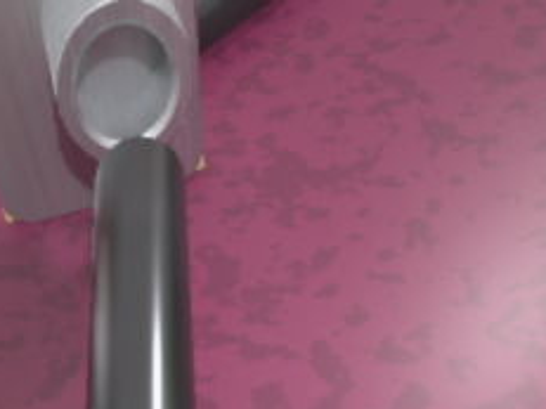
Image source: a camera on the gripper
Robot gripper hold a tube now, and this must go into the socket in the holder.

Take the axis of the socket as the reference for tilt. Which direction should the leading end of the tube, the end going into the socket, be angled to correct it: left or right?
left

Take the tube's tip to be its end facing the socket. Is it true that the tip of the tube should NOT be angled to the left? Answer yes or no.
no

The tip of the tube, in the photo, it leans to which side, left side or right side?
right

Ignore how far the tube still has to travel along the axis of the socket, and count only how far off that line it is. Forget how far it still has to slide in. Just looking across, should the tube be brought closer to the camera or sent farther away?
closer

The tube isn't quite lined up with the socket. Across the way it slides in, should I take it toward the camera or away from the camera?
toward

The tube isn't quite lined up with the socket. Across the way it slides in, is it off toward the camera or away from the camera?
away

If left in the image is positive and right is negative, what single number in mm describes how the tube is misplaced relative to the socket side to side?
+3 mm

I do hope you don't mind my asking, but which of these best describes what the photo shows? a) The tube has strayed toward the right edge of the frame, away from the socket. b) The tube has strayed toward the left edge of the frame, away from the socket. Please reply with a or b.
b
